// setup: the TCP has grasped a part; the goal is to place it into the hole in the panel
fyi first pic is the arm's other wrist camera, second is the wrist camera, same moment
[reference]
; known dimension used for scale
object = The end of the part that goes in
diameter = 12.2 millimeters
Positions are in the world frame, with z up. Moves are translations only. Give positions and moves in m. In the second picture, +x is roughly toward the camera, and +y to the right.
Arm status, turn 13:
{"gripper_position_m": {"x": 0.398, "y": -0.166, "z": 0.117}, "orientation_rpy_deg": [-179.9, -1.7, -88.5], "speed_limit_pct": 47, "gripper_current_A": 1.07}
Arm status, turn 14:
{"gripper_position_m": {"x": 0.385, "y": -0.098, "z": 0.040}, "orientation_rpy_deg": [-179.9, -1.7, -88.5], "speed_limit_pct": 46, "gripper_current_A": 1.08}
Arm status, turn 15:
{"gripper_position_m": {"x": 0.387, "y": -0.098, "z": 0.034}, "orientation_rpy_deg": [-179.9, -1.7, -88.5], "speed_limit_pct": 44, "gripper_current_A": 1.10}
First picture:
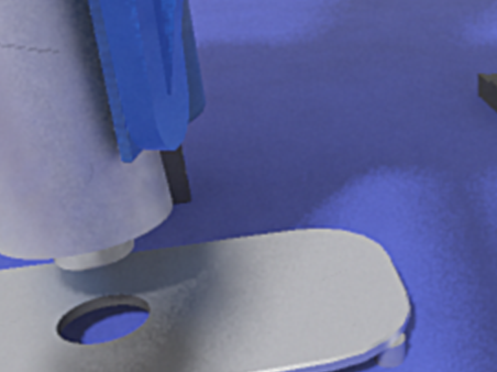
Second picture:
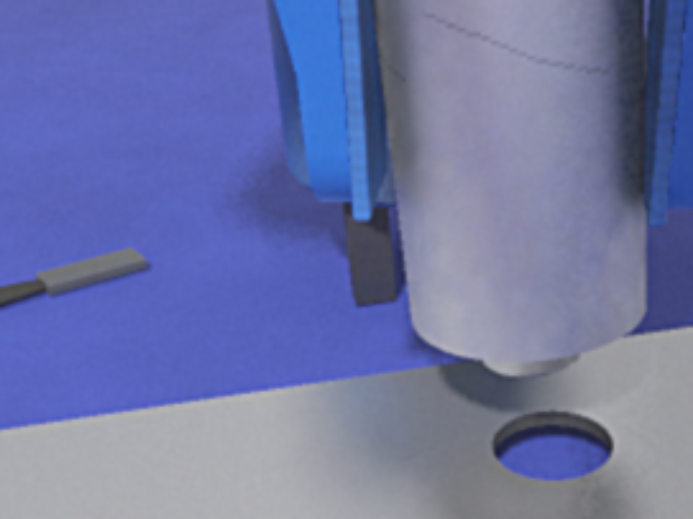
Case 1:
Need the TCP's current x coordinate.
0.387
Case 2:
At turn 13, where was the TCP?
{"x": 0.398, "y": -0.166, "z": 0.117}
